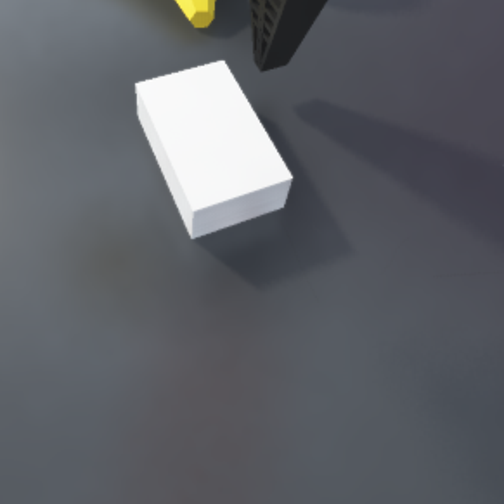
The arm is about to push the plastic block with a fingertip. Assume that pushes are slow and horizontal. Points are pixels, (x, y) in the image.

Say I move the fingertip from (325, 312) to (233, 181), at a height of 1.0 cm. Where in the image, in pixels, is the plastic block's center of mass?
(208, 144)

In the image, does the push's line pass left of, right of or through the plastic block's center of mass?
Through it

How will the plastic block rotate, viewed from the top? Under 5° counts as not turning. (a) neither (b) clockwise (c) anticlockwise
a
